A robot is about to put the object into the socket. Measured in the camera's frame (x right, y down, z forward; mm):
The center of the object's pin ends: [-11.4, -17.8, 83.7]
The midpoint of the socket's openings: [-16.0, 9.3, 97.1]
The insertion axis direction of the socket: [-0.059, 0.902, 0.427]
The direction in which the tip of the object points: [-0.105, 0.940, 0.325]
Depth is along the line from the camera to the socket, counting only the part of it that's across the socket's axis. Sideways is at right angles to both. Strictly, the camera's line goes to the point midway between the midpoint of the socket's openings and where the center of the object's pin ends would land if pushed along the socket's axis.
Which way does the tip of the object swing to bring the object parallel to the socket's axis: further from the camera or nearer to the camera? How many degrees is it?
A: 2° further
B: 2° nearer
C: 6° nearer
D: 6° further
D

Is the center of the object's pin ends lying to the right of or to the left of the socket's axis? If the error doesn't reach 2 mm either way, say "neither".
right

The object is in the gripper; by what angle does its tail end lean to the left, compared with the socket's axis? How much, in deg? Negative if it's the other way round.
-4

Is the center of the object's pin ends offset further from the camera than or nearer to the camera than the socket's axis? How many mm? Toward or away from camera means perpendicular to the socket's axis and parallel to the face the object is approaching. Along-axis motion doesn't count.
0.9 mm nearer
